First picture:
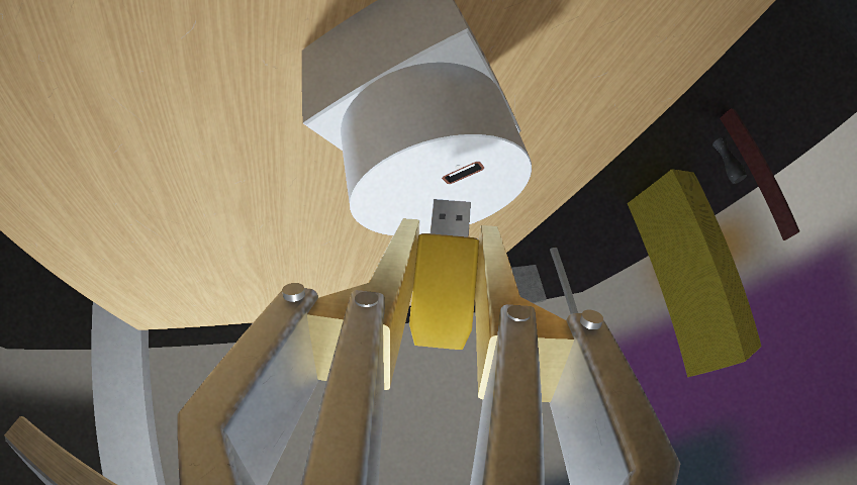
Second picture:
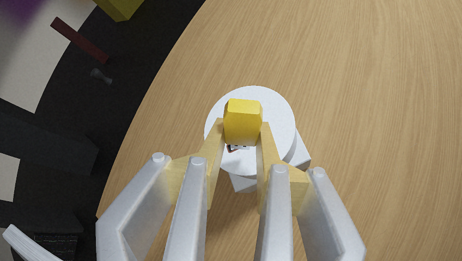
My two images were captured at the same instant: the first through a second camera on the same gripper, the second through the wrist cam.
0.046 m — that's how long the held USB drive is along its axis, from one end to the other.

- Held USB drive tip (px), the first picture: (452, 201)
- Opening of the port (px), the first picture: (463, 172)
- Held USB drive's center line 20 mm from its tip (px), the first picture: (446, 263)
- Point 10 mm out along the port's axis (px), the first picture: (471, 197)
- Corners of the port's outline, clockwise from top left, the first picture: (443, 177), (477, 162), (482, 168), (449, 183)
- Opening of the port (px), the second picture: (236, 145)
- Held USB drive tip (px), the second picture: (240, 146)
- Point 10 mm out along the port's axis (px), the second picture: (231, 141)
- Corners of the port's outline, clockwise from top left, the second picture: (227, 145), (242, 138), (245, 144), (229, 152)
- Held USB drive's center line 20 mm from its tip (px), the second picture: (241, 132)
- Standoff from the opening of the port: 12.0 mm
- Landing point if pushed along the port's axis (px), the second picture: (245, 150)
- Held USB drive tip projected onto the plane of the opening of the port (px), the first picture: (443, 171)
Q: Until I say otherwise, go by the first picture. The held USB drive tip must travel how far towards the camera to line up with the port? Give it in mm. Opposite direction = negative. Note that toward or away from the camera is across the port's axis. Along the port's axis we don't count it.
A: -4.8
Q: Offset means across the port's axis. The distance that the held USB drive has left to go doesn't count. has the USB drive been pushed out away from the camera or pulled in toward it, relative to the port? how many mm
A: pulled in toward the camera, 4.8 mm
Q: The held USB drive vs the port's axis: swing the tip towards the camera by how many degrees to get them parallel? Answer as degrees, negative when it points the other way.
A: -8
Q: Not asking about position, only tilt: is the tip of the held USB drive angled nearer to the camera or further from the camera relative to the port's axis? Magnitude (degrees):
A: 8° nearer
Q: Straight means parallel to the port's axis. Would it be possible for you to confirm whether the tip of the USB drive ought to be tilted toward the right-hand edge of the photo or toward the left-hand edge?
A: It ought to be tilted toward the left-hand edge.
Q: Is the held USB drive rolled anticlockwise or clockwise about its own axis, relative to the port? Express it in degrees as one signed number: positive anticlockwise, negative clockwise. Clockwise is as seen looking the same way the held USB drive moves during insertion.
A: -24
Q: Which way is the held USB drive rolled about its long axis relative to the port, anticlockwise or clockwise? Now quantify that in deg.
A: 24° clockwise
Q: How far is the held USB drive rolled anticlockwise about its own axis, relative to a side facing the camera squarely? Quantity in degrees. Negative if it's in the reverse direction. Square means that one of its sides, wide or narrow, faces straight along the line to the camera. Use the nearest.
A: 0
